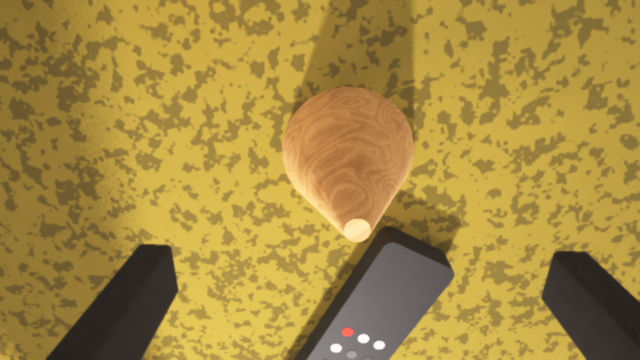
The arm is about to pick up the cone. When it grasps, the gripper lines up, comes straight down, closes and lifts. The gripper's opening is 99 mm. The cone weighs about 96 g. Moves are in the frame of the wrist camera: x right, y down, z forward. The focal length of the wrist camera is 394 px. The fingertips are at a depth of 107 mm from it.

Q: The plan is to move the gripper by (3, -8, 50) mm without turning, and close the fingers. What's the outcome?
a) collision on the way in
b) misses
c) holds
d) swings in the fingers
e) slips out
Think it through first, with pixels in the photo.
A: Open fingertips: (230, 218) and (478, 222)
Their height above the table: 81 mm
Way in: clear.
The fingers overlap it by 8 mm from their tips.
Width at the pads: 14 mm
Once gripped, the pads press on it about 20° from head-on.
Weight: about 96 g
Center of mass: (349, 169), 1 mm horizontally from the middle of where it's gripped
The pads can hold that.
Answer: c

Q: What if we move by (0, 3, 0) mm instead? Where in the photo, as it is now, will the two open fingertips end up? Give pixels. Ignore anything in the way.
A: (177, 276) and (543, 283)

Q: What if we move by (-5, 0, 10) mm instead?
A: (173, 258) and (508, 264)

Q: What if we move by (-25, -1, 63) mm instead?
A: (172, 231) and (401, 234)

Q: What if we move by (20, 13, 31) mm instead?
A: (266, 283) and (550, 288)
